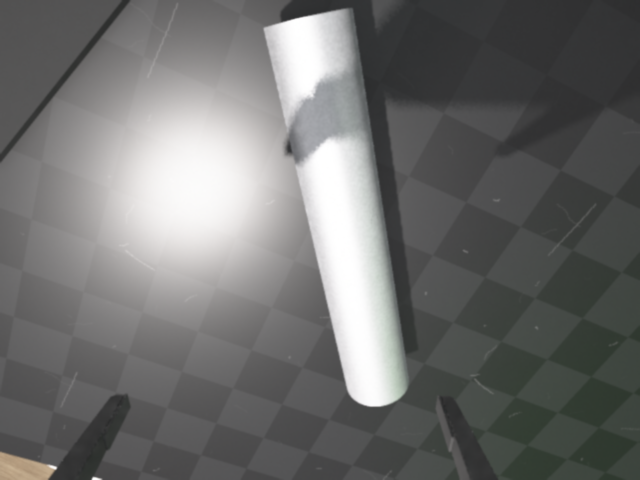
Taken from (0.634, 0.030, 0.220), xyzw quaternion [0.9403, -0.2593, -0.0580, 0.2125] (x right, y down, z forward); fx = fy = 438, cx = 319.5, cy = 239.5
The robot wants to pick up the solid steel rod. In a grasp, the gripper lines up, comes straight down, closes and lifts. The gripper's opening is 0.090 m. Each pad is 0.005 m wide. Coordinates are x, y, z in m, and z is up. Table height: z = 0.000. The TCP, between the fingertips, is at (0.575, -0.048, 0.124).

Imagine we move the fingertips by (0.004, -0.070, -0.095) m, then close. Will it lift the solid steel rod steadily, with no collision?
No.

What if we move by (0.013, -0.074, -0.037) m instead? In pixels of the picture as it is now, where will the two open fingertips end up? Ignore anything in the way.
(303, 434) and (515, 435)
